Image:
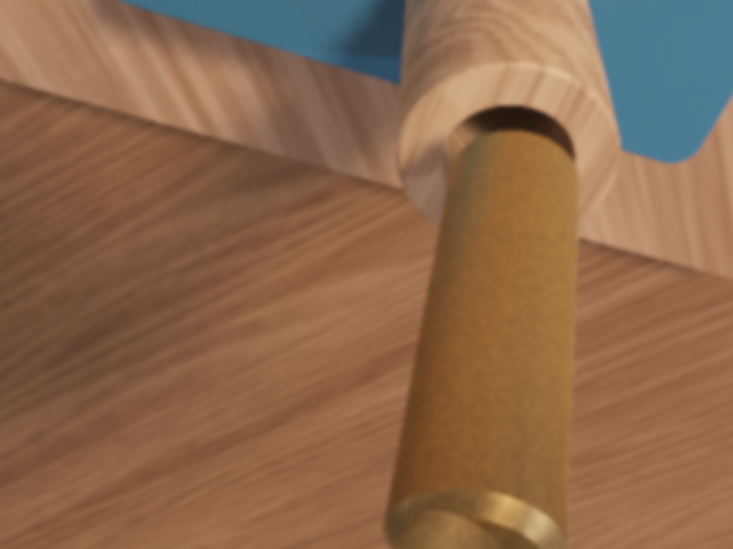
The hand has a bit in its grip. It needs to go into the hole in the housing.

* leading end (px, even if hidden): (515, 174)
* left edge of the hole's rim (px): (440, 167)
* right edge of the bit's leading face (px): (567, 174)
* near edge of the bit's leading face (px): (511, 133)
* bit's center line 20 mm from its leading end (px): (497, 326)
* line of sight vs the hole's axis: 36°
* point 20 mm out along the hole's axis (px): (518, 291)
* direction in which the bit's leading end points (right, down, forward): [0.12, -0.66, 0.74]
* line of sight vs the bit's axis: 40°
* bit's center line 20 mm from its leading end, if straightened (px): (527, 317)

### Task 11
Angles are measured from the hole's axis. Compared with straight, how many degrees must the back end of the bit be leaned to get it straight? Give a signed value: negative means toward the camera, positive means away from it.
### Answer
-3°

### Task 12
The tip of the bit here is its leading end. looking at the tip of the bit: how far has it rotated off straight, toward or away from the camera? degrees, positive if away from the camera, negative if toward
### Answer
-3°

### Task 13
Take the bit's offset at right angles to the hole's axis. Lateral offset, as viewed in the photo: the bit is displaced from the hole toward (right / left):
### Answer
Right

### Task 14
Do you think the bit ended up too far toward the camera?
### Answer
Yes

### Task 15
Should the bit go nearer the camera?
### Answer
No
